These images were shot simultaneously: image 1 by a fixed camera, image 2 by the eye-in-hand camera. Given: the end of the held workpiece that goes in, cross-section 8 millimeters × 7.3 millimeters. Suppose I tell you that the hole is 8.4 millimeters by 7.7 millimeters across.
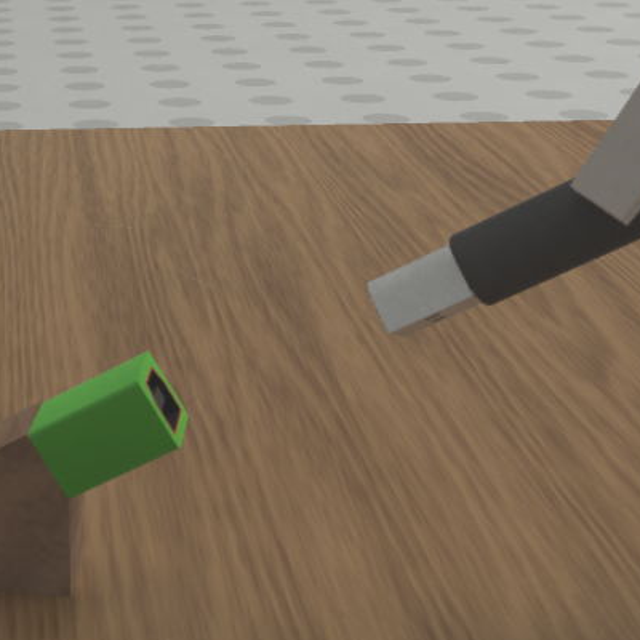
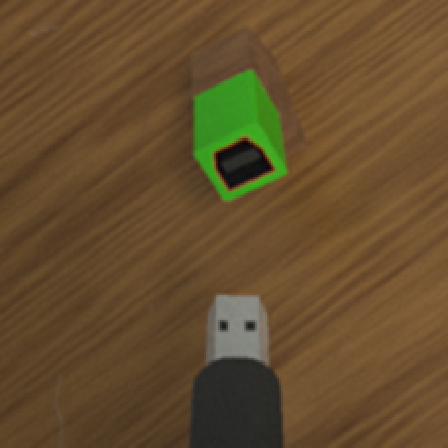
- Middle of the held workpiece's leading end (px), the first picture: [382, 311]
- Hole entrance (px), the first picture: [163, 398]
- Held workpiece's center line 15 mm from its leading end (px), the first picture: [490, 261]
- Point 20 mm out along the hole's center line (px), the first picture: [289, 337]
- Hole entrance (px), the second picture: [240, 162]
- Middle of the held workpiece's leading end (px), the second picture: [237, 315]
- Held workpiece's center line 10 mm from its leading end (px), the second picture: [236, 372]
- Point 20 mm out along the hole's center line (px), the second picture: [246, 239]
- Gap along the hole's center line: 33.1 mm
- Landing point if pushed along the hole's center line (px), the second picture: [229, 175]
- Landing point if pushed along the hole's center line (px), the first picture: [165, 414]
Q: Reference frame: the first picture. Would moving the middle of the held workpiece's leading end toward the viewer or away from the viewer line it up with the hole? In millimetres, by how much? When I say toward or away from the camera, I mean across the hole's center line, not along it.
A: 2.3 mm away
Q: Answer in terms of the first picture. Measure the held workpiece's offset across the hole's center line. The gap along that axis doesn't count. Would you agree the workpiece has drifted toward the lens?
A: Yes
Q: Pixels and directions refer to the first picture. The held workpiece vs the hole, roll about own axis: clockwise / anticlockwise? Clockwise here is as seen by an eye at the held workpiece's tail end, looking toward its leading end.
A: Clockwise
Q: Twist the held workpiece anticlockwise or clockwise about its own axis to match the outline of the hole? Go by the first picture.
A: Anticlockwise
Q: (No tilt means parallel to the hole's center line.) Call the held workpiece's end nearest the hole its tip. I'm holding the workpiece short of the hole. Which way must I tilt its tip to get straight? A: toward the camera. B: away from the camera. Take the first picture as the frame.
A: A
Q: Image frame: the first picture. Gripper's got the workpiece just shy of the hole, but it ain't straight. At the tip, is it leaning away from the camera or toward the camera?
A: Away
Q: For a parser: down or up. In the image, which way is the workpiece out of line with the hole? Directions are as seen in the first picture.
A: down
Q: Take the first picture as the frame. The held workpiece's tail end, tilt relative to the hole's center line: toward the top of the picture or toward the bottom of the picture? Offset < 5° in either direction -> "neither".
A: neither
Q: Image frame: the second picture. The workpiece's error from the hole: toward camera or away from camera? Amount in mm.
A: Away from camera, 2.4 mm.
